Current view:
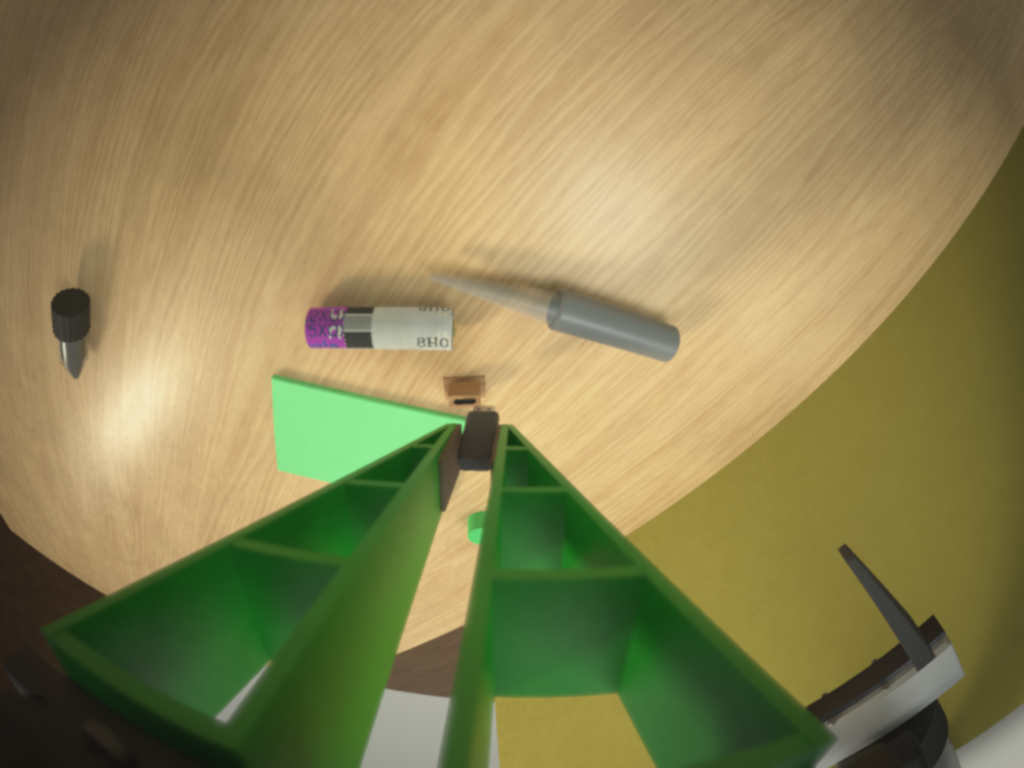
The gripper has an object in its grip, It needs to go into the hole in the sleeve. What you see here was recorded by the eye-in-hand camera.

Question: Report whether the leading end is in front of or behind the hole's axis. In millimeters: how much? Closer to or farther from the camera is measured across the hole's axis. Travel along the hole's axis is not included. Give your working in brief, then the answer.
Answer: Leading end at (484, 408), hole at (464, 401)
Gap along the axis ≈ 5.4 mm
Pushed straight in, it lands at (484, 398)
Its miss has a component of 2.4 px toward the viewer
Scale that way ≈ 2.06 px/mm
Offset = 2.4 / 2.06 = 1.2 mm
So: 1.2 mm in front
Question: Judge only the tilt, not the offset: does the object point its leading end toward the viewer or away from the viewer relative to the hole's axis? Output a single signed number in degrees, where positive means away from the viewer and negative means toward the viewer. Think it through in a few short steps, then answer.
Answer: If it were straight, the object would be seen about 41° from end-on
It's seen about 26° from end-on
Its rear end leans 41 - 26 = 15° toward the viewer, so its leading end points away from the viewer
So: 15
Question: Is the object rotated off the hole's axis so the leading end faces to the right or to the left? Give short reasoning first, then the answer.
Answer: Leading end at (484, 408)
30 mm back along its center line: (477, 451)
If it were straight, that would be at (488, 471)
The difference has a component of 10.3 px to the left
At about 3.29 px/mm, that's 10.3 / 3.29 = 3.1 mm
Its rear end leans asin(3.1 / 30) = 6° that way, so its leading end points to the right
So: Right
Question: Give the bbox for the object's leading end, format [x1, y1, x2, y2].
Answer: [473, 405, 496, 411]
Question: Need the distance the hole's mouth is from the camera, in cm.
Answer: 15.7 cm
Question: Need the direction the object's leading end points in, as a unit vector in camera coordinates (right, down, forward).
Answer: [0.03, -0.36, 0.93]
